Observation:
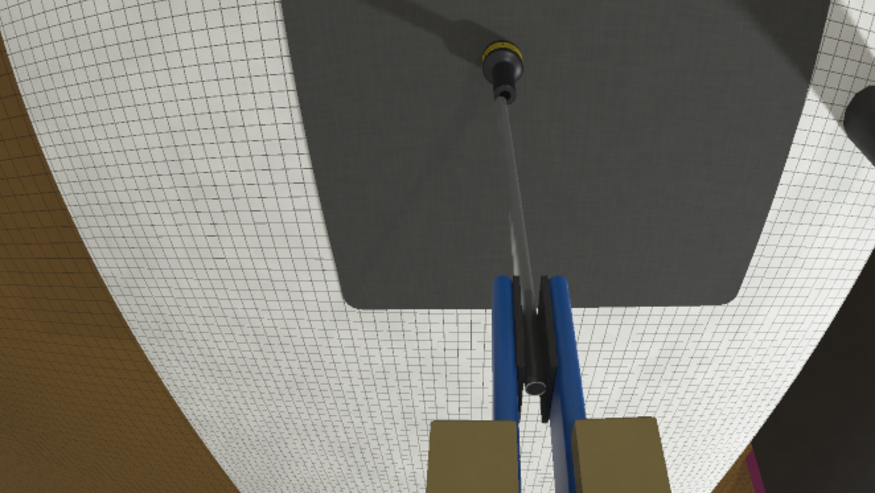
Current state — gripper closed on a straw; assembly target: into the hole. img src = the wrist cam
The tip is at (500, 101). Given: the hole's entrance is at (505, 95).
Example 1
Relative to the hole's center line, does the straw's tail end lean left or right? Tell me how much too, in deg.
right, 1°
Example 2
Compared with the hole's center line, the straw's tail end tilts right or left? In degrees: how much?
right, 1°
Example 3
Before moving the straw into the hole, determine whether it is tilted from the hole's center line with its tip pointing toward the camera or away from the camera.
away
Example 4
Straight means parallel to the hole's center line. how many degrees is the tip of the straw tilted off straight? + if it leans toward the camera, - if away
-4°
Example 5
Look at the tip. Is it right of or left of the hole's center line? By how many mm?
left, 2.1 mm
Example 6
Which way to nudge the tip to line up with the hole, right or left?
right
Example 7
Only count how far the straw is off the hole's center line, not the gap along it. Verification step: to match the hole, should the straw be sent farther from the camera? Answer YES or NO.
NO
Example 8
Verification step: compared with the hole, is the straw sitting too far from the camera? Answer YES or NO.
YES
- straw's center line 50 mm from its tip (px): (506, 145)
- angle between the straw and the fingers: 4°
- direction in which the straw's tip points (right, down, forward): [-0.02, -0.63, 0.78]
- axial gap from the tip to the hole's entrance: 0.3 mm
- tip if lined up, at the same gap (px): (505, 96)
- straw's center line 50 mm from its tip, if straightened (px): (504, 154)
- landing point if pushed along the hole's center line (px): (500, 100)
